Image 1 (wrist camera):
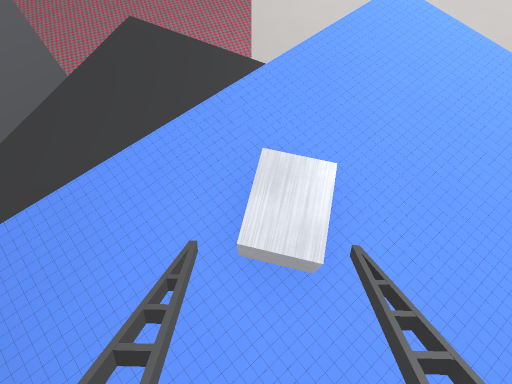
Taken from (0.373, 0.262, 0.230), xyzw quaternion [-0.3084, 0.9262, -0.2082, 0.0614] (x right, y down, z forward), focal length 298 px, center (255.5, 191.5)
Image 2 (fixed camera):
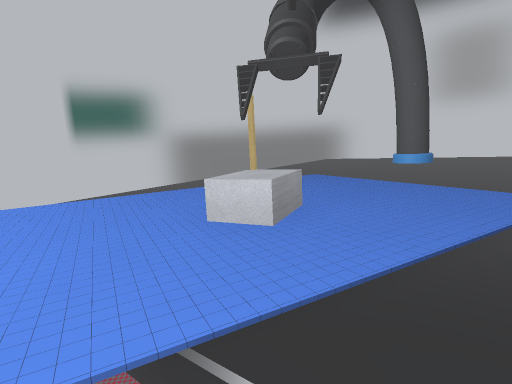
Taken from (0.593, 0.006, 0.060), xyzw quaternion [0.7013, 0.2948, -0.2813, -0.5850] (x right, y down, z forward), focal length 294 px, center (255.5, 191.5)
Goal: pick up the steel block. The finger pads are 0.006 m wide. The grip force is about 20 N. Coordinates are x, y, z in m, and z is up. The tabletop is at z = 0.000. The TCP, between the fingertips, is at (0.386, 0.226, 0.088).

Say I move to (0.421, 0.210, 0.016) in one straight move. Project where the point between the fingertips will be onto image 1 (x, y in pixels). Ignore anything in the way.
(242, 227)

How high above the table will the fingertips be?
0.016 m

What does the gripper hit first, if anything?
The steel block
